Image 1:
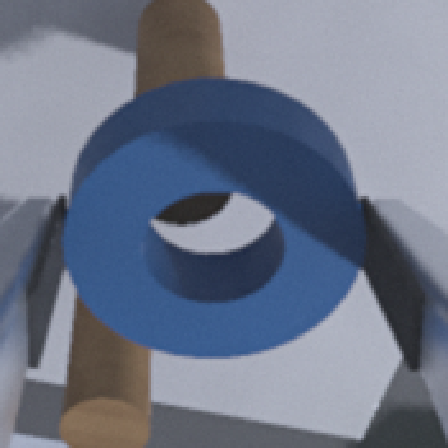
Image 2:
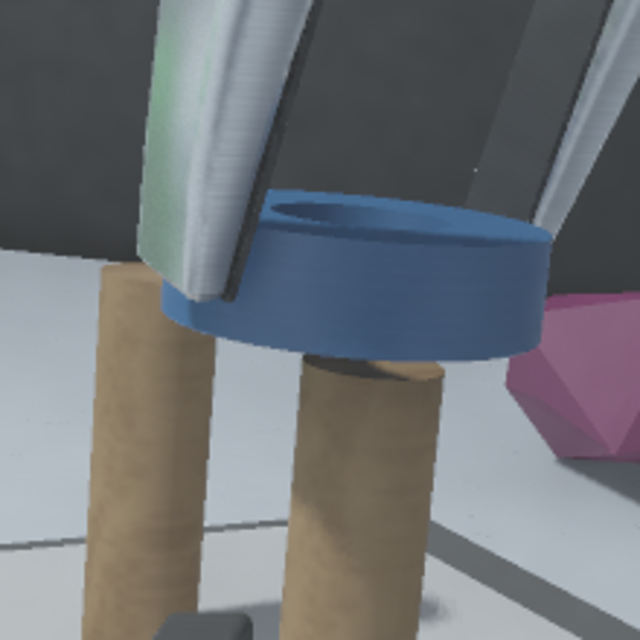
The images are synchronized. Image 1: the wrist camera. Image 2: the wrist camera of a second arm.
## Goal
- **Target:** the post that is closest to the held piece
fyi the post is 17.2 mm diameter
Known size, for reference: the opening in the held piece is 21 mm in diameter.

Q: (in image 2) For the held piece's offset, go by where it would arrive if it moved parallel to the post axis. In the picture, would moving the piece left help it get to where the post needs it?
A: No
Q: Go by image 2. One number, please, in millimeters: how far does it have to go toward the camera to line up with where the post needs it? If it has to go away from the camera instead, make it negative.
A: -3.5 mm
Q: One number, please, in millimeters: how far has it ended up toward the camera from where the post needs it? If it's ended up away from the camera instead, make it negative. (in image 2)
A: +3.5 mm
